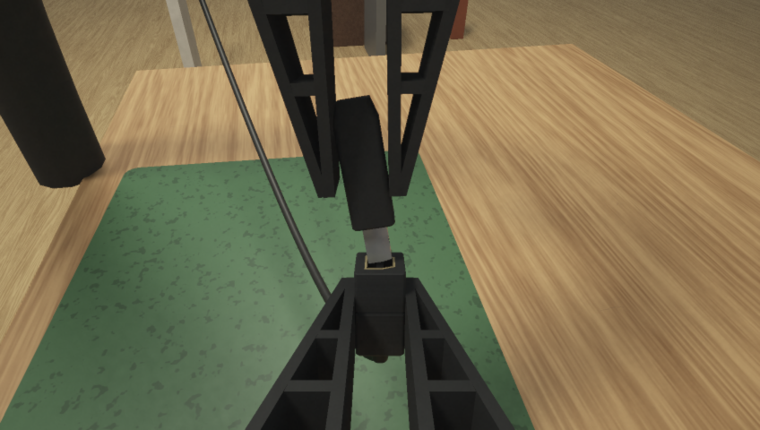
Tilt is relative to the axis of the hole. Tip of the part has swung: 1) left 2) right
2

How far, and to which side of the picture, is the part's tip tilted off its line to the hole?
9° to the right

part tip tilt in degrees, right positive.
9

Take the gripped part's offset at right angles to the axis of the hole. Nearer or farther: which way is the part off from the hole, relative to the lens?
Farther
